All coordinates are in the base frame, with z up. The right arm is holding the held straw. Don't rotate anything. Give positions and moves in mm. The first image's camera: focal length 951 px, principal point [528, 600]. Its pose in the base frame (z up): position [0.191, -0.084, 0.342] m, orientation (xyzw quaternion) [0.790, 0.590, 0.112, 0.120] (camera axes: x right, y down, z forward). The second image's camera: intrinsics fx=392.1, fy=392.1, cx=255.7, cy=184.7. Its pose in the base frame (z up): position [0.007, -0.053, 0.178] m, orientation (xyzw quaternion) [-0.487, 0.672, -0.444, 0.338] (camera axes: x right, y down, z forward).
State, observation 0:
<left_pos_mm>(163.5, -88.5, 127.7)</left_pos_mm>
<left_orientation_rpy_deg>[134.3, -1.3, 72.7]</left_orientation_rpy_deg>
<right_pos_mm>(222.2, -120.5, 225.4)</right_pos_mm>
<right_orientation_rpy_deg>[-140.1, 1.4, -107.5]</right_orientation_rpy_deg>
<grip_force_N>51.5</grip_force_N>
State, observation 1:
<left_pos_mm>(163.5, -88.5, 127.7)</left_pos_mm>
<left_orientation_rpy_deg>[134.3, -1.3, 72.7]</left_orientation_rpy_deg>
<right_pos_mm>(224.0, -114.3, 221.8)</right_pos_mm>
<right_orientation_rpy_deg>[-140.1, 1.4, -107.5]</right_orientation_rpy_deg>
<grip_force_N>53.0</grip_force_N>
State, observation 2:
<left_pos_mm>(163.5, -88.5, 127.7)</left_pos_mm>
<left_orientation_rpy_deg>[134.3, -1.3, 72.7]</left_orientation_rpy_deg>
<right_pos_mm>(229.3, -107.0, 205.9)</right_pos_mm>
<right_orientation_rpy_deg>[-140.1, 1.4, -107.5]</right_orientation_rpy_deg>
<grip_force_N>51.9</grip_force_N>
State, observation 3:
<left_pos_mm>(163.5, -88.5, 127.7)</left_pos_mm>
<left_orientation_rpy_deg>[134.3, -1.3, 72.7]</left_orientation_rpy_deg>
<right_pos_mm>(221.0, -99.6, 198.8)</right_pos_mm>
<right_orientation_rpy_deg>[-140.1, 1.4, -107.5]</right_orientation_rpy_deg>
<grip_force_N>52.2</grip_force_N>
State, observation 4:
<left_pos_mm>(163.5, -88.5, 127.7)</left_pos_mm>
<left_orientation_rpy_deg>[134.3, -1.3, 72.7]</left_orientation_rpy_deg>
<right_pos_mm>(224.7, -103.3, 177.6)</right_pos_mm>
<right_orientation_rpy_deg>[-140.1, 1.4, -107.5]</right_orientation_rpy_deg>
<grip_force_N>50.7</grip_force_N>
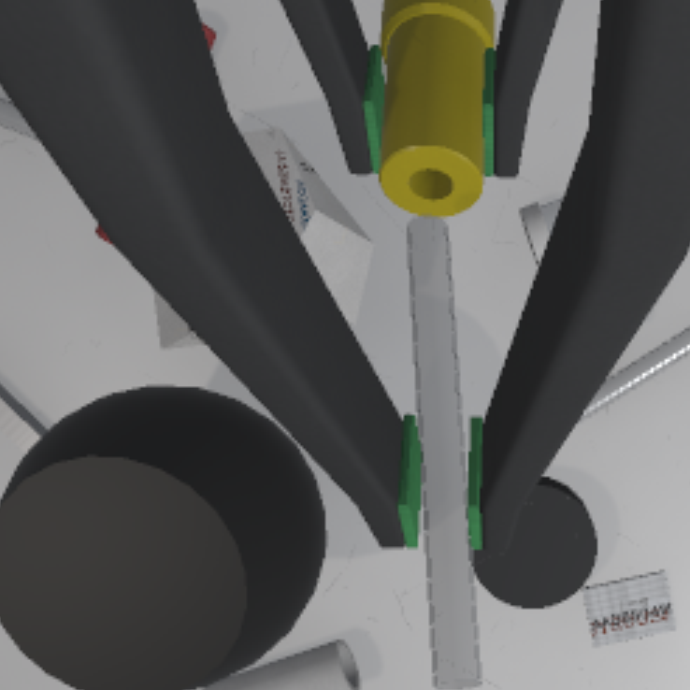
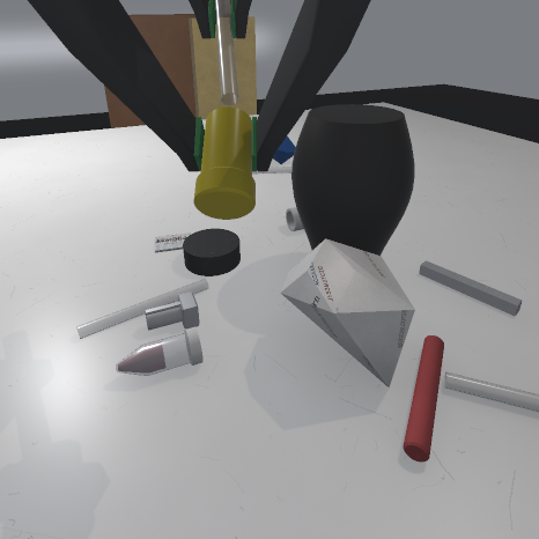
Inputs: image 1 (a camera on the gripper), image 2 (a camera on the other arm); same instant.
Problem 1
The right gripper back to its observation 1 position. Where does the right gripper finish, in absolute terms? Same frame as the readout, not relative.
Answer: (224.0, -114.3, 221.8)
